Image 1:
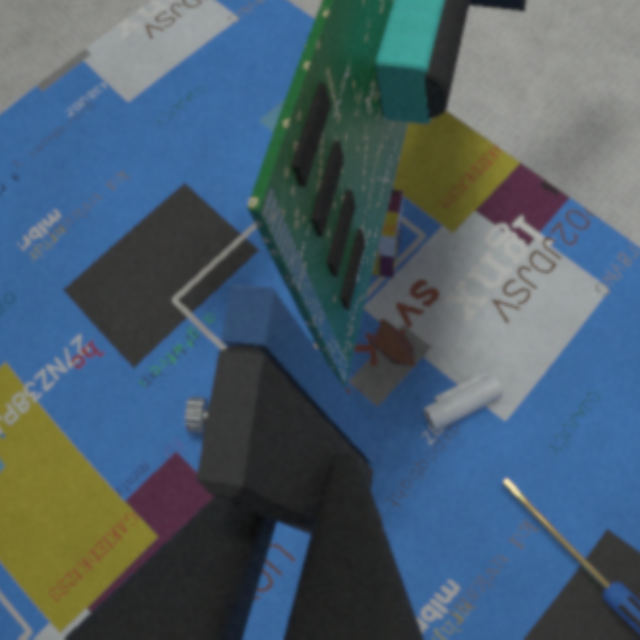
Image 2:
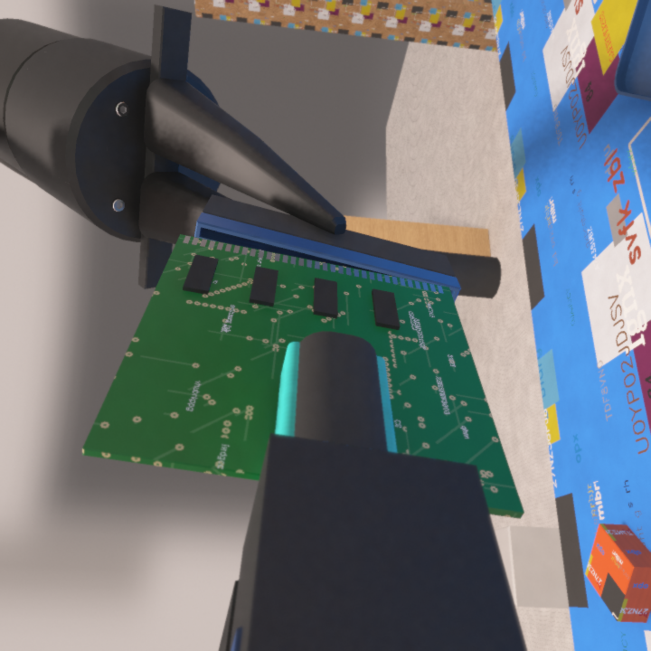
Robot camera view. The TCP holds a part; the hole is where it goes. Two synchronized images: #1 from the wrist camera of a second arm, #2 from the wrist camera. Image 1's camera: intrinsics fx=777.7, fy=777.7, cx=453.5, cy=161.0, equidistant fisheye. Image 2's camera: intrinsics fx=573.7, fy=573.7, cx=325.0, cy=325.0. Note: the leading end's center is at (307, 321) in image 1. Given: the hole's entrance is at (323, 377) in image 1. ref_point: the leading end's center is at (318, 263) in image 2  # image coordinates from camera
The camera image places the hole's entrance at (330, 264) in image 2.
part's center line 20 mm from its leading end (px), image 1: (337, 211)
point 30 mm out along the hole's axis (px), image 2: (330, 320)
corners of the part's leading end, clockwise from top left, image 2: (185, 234), (444, 285), (442, 291), (185, 240)
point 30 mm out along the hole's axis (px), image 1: (347, 209)
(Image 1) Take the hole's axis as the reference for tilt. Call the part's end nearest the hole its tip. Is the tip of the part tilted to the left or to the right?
The tip is tilted to the left.
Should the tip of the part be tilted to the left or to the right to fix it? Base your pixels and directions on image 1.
The tip should be tilted to the right.
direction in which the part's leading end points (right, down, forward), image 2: [0.00, -0.58, 0.81]
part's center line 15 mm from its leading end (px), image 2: (317, 296)
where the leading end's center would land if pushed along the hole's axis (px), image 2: (318, 251)
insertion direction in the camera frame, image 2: [0.00, -0.50, 0.87]
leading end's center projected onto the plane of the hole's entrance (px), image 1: (300, 368)
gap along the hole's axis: 8 mm
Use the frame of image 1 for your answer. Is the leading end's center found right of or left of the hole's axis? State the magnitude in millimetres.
4 mm left
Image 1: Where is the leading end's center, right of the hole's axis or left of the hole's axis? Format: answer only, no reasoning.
left
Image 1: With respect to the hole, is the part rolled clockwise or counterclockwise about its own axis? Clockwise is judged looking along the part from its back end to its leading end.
counterclockwise
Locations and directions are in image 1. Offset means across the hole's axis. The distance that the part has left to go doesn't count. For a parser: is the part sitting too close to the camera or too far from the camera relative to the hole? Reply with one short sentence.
It is too close to the camera.
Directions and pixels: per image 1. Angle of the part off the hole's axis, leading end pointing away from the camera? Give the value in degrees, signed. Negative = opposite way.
-0.1
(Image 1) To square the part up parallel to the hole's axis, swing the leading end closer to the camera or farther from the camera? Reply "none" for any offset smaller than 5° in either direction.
none
